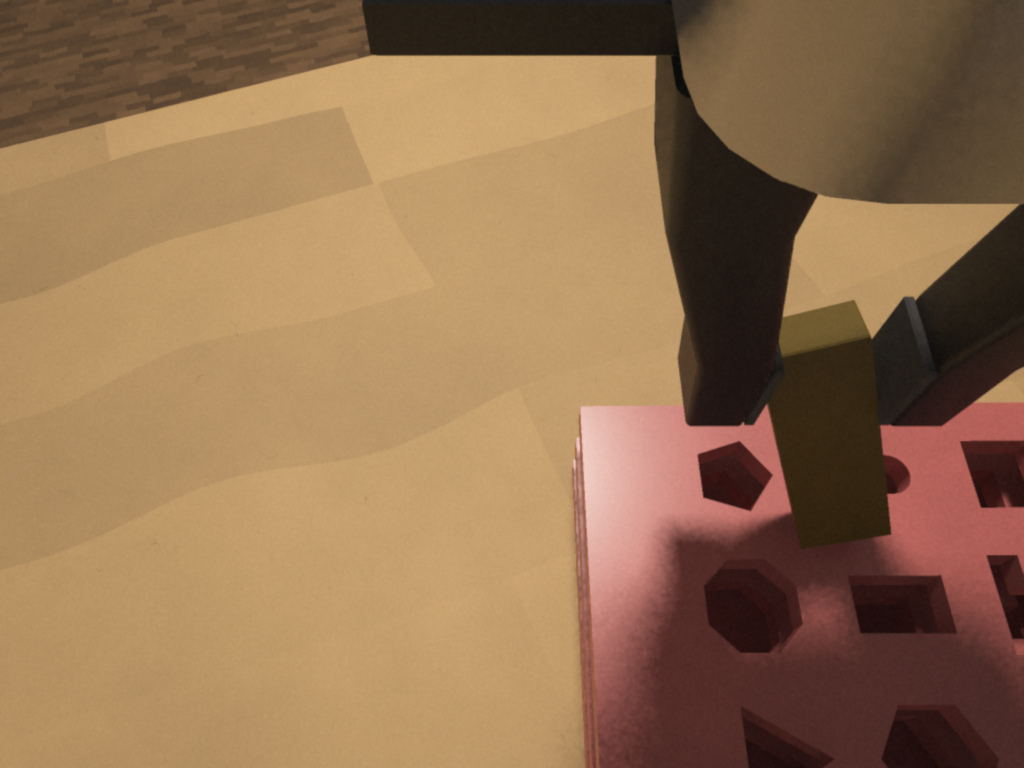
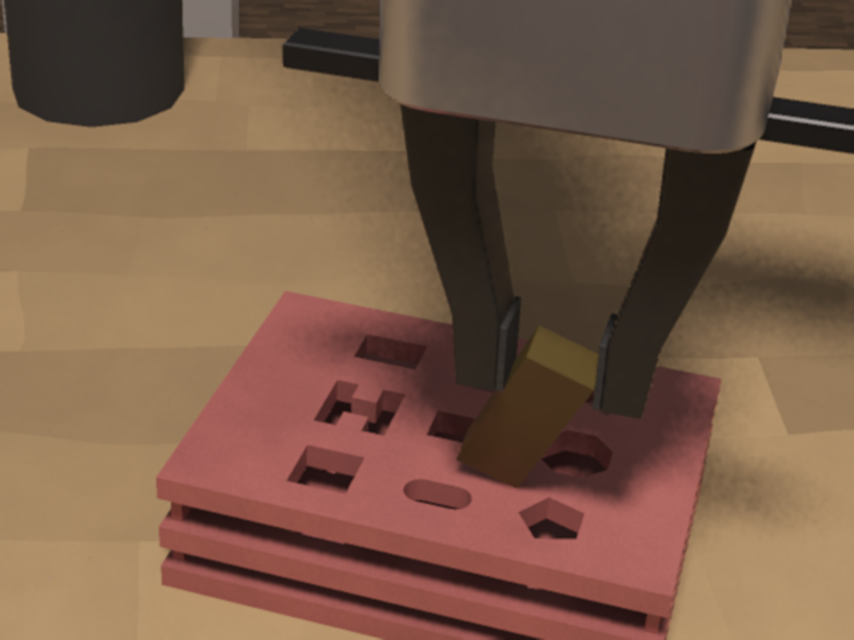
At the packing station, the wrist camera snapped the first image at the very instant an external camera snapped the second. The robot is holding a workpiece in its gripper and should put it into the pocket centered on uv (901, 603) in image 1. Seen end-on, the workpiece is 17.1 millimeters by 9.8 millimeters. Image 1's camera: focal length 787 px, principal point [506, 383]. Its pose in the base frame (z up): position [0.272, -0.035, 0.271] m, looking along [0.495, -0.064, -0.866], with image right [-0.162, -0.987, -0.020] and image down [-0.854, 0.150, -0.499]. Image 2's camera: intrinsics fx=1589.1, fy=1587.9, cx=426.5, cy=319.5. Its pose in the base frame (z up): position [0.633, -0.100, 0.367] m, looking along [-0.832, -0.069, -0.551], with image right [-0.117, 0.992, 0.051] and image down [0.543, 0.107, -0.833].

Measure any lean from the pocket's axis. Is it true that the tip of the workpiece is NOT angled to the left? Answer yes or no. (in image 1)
yes
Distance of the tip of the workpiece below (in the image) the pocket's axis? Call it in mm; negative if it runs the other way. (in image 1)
-15.2
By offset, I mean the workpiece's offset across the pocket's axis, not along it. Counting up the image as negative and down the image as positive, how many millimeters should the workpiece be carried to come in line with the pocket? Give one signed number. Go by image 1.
+15.2 mm
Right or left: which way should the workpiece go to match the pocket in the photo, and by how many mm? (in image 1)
Right, 10.5 mm
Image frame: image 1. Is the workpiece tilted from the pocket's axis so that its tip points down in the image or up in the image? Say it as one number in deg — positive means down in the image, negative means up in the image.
18.0
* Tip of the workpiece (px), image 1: [839, 523]
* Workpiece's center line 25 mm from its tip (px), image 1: [826, 442]
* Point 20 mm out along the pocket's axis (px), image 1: [948, 574]
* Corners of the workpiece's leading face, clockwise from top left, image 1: [791, 512], [877, 497], [891, 535], [801, 550]
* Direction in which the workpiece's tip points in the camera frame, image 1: [0.36, 0.71, 0.61]
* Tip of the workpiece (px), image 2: [491, 459]
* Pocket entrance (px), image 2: [466, 430]
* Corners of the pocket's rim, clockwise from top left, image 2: [437, 410], [505, 424], [495, 450], [426, 435]
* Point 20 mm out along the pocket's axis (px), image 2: [471, 368]
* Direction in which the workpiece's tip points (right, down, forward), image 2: [-0.29, 0.51, 0.81]
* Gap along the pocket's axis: 4.4 mm
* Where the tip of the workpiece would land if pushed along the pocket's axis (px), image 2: [490, 472]
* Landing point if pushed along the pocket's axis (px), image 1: [832, 530]
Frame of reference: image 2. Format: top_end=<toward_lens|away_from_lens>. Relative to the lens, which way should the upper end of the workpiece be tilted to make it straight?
top_end=away_from_lens
